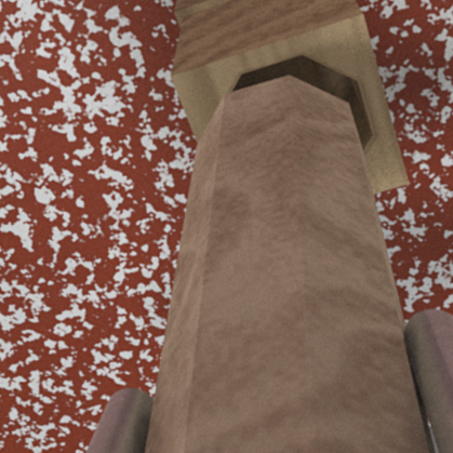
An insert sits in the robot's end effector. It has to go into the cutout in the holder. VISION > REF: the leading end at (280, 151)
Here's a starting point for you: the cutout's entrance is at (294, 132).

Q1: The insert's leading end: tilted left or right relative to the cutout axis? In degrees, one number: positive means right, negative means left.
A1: +3

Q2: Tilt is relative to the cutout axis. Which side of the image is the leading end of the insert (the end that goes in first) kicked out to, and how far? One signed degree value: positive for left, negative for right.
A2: -3°

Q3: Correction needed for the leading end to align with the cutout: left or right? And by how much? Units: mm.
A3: 3.4 mm right

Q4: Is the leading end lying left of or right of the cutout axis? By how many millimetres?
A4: 3.4 mm left

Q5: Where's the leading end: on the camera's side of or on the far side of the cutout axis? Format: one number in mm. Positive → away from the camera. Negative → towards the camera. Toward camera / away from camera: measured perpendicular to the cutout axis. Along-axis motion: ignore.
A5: -3.9

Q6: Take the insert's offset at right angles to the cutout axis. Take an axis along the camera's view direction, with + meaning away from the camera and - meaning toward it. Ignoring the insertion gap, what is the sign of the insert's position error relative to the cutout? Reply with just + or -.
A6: -

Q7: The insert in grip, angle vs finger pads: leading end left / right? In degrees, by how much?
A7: 3° right

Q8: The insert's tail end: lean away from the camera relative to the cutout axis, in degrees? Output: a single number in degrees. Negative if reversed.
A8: +3

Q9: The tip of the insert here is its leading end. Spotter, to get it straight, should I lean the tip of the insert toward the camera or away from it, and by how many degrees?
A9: Away from the camera, 3°
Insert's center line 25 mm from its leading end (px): (283, 227)
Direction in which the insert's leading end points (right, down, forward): [0.04, -0.48, 0.88]
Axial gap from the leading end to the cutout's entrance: 15.8 mm
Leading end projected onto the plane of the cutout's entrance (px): (276, 118)
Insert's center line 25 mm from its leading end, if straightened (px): (290, 220)
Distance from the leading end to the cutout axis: 5.1 mm
